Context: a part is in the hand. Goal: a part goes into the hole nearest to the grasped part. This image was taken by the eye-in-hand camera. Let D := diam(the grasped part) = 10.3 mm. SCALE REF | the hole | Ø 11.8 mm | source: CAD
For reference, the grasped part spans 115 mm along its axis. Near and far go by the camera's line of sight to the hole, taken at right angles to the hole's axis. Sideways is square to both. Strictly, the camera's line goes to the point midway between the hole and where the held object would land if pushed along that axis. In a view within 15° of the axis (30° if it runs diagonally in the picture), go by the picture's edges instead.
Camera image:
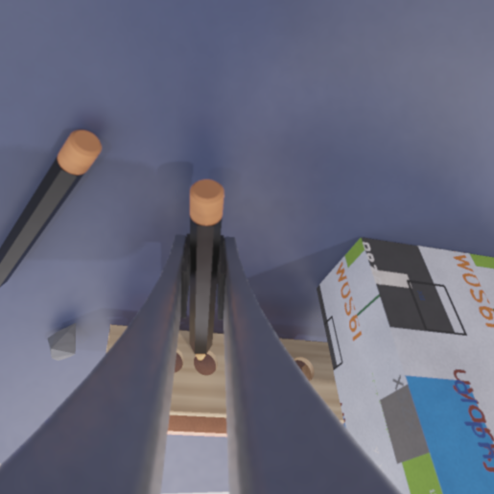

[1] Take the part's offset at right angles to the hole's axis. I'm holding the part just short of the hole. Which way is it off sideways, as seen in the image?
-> Left.
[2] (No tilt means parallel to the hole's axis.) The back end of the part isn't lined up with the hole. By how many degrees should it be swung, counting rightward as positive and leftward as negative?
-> +11°
